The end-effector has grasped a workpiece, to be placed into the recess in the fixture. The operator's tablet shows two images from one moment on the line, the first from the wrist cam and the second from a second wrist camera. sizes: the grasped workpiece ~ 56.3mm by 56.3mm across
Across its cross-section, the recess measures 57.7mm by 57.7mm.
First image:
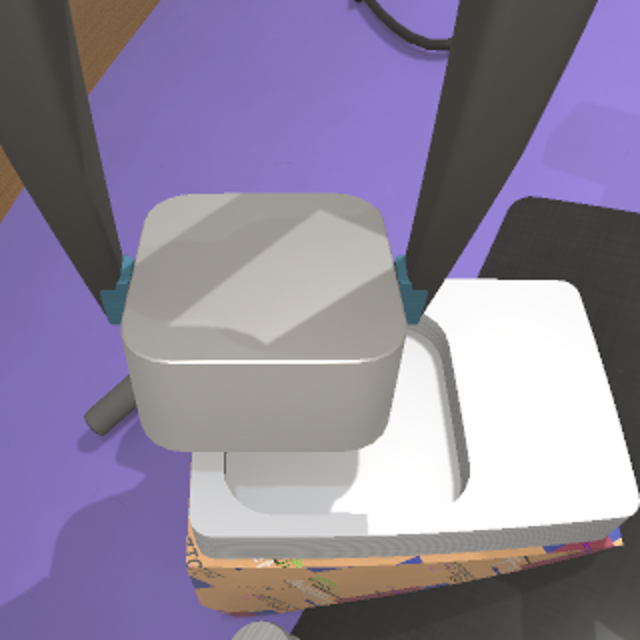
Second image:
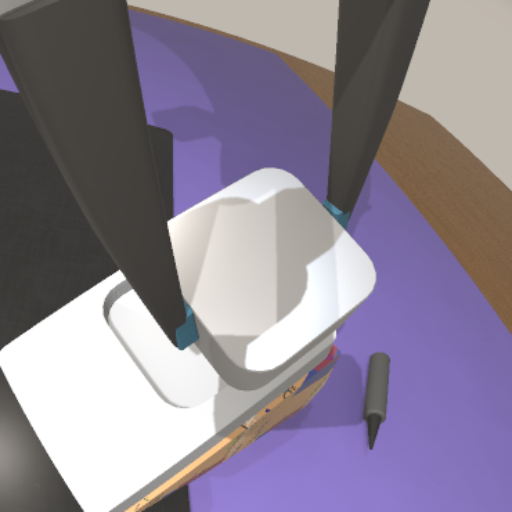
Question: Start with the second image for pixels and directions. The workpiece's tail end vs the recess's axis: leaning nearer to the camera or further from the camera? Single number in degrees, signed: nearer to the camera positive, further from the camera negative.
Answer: 7

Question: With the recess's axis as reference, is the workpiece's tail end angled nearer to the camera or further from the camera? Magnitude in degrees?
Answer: nearer, 7°

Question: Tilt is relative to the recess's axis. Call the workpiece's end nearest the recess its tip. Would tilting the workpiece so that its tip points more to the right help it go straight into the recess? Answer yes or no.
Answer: yes

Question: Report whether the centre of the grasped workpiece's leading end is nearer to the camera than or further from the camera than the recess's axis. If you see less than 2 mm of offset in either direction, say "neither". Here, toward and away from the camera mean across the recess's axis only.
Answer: further

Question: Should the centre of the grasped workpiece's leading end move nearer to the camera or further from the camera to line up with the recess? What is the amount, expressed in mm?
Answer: nearer, 3 mm
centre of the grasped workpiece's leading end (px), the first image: (264, 357)
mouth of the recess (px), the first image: (344, 402)
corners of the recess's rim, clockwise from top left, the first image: (229, 308), (442, 308), (476, 508), (222, 514)
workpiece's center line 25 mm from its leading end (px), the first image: (263, 279)
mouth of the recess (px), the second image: (196, 313)
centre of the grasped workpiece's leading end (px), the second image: (254, 294)
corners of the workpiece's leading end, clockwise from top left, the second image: (145, 277), (265, 202), (359, 310), (241, 404)
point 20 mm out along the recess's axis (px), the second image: (191, 285)
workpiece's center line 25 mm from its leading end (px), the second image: (265, 264)
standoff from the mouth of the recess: 6 mm
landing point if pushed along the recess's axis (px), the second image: (253, 301)
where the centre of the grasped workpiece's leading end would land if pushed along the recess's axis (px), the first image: (264, 370)
